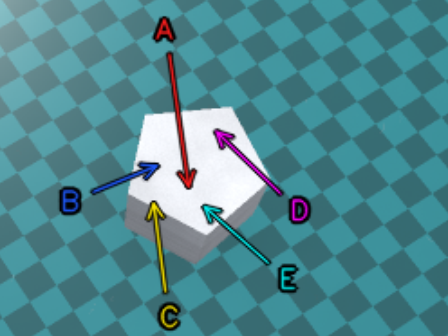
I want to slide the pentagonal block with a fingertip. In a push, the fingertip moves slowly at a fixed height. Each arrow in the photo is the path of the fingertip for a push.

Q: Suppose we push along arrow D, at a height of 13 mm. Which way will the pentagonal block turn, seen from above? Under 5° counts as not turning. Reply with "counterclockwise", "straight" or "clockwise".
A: counterclockwise
